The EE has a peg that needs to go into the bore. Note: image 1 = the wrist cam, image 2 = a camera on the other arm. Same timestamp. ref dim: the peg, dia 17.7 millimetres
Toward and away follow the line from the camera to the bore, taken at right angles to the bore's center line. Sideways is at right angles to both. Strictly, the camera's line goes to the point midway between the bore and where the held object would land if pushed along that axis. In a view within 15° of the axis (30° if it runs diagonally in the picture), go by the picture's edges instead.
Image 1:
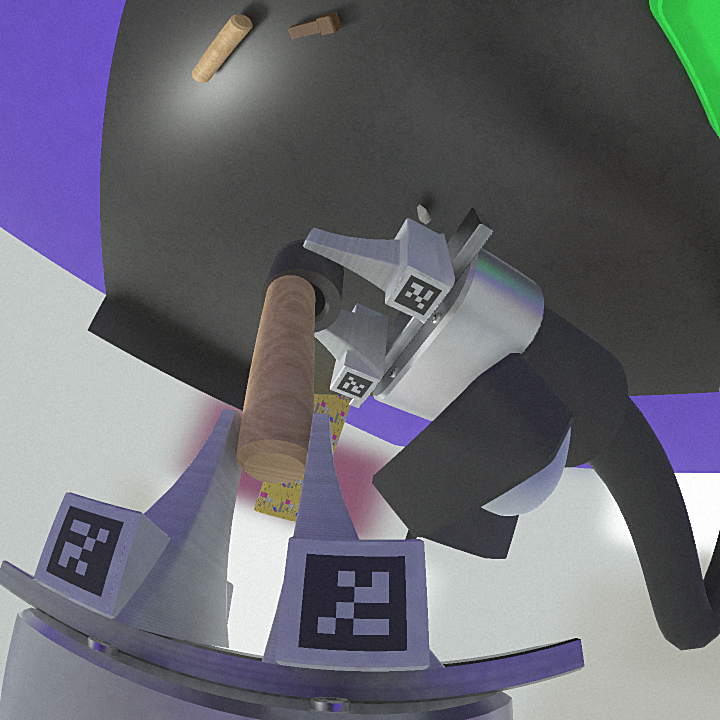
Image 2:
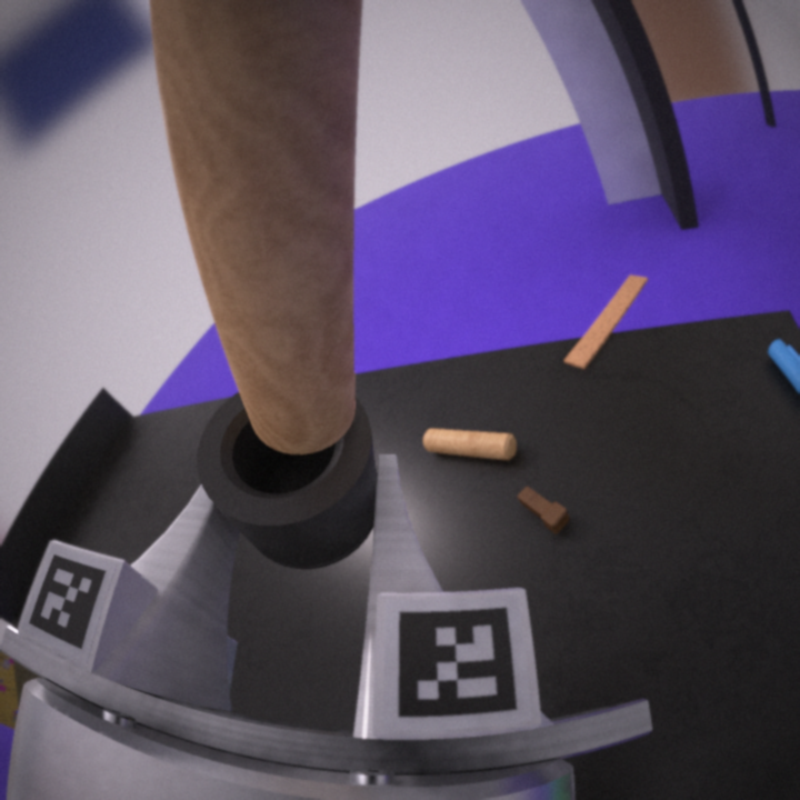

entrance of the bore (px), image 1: (300, 303)
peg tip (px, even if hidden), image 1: (291, 293)
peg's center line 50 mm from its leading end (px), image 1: (279, 398)
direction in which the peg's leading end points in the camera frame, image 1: [-0.09, -0.67, 0.74]
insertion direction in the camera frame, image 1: [0.00, -0.72, 0.70]
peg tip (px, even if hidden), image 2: (303, 414)
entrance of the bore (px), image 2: (280, 440)
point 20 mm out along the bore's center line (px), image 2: (242, 350)
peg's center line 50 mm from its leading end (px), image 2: (259, 86)
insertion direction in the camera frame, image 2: [0.02, 0.66, 0.75]
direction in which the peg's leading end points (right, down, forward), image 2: [-0.08, 0.61, 0.79]
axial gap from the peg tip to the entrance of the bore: 0.9 mm
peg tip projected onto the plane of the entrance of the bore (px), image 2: (304, 417)
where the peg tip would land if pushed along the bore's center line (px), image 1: (291, 292)
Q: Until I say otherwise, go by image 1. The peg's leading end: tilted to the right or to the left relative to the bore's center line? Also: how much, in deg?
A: left, 4°
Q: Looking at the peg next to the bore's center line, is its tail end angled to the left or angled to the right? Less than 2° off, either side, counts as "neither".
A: right
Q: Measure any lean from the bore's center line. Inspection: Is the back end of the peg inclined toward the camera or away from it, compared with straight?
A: The back end is inclined 5° toward the camera.
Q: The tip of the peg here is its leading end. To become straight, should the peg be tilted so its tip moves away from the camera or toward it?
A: It should be tilted so its tip moves toward the camera.
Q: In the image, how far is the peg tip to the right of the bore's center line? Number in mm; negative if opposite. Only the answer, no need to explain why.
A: -4.3
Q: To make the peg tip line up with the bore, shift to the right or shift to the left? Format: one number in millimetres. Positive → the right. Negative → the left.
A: +4.3
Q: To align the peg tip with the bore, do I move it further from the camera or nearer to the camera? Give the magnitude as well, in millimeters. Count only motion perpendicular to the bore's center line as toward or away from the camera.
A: further, 4.1 mm
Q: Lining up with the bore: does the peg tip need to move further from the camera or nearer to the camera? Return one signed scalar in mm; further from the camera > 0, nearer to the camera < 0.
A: +4.1
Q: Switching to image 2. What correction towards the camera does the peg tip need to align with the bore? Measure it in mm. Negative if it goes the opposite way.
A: +2.7
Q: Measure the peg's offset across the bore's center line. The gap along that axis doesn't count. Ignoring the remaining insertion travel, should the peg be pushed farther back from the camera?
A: No.
